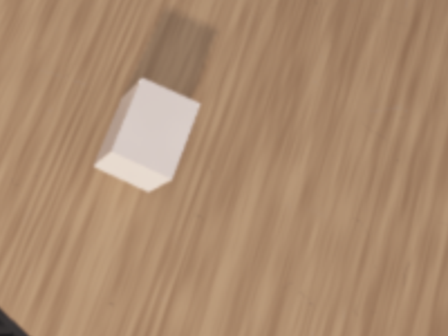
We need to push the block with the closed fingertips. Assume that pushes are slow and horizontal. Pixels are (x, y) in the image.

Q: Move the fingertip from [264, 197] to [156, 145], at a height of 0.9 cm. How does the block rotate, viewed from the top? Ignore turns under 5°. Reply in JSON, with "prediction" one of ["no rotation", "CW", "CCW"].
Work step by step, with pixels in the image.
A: In the image, it goes mostly left.
The center of mass is at [145, 136].
The push's line passes through the center of mass.
Pushing left, through the center of mass, slides it with almost no turn.
Answer: {"prediction": "no rotation"}
